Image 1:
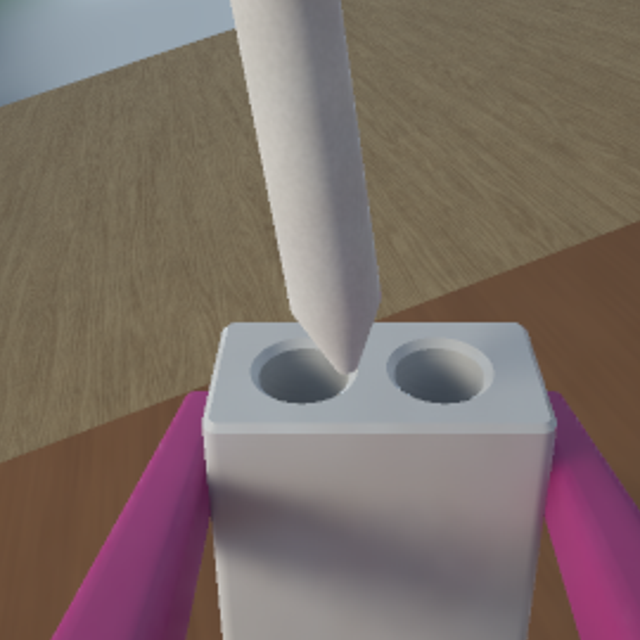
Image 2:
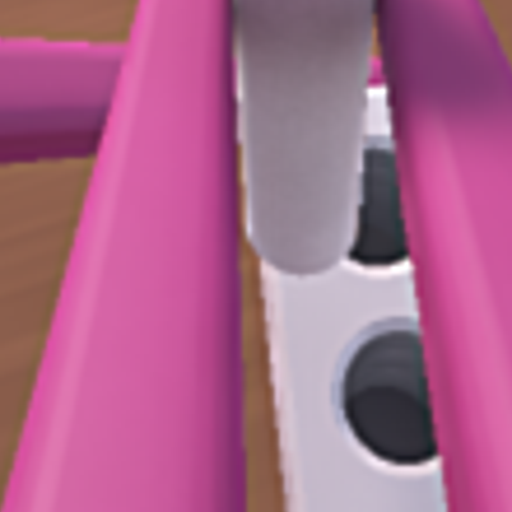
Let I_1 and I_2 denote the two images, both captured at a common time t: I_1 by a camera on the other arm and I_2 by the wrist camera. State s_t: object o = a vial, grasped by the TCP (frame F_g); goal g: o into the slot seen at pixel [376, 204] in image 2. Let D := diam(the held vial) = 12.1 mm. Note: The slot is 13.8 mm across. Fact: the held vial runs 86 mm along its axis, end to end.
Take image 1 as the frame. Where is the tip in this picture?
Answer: (347,367)
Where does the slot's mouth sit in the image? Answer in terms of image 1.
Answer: (304,368)
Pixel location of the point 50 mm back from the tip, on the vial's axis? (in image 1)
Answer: (286,5)
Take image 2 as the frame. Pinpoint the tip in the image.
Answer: (301,256)
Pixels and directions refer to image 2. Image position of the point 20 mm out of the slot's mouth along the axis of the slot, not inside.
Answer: (385,156)
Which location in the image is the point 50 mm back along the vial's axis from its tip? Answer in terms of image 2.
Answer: (303,49)
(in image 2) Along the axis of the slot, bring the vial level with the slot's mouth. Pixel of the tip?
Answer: (300,271)
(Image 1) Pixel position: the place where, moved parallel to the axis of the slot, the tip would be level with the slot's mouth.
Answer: (347,411)
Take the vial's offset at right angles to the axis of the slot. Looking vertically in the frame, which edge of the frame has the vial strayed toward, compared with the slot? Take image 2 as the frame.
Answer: The bottom edge
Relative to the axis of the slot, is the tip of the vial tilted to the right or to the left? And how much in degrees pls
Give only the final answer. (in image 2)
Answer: 0 degrees
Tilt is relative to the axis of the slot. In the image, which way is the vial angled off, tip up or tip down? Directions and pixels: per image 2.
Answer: Tip down
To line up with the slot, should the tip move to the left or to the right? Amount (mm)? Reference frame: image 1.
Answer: Left, 6 mm
